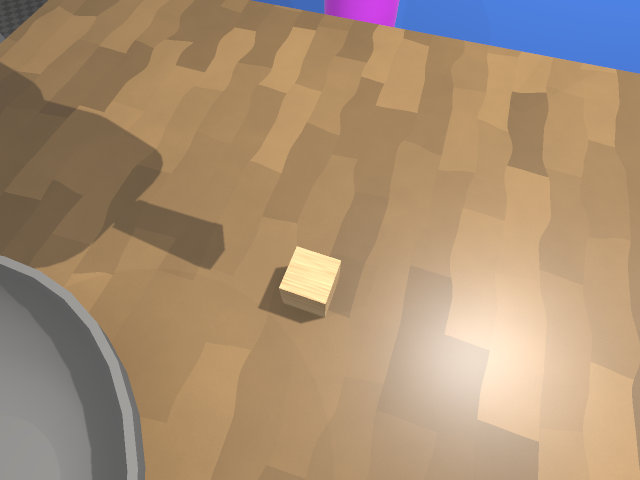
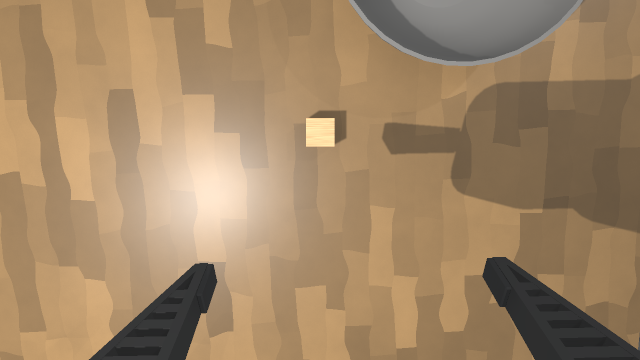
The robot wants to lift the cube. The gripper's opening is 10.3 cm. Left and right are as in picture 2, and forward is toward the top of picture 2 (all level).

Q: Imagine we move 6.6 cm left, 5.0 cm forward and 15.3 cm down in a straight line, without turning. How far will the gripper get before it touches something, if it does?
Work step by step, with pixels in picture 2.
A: Path of the gripper's tip: [349, 269] to [251, 132]
Height above the table: 18.8 cm to 3.5 cm
Nothing is in the way.
Answer: All the way
